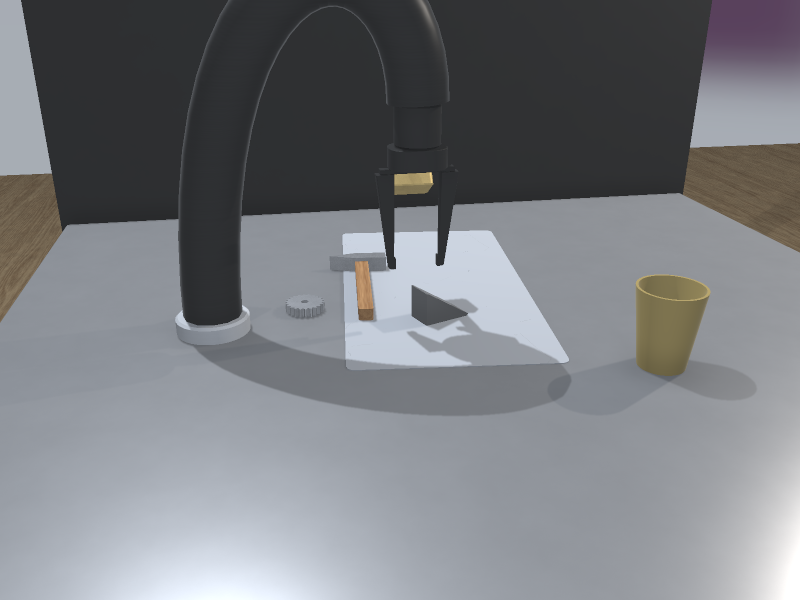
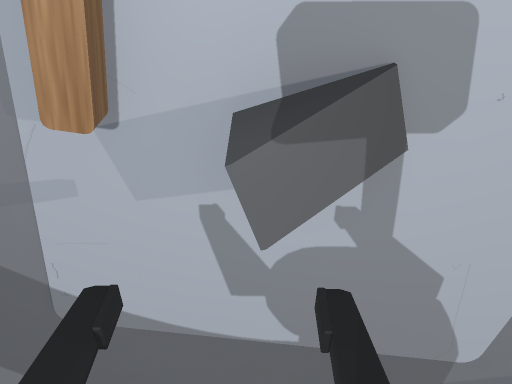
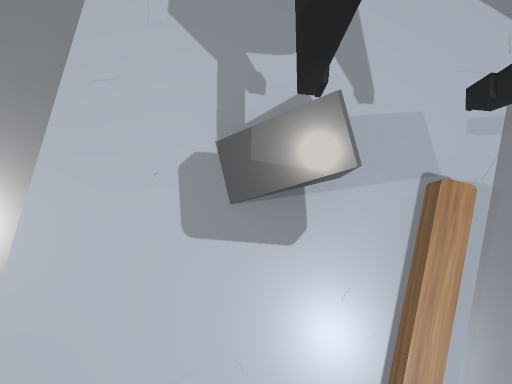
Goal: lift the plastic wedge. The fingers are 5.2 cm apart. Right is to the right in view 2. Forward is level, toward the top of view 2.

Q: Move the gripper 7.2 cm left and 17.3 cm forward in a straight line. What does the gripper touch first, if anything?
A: Nothing
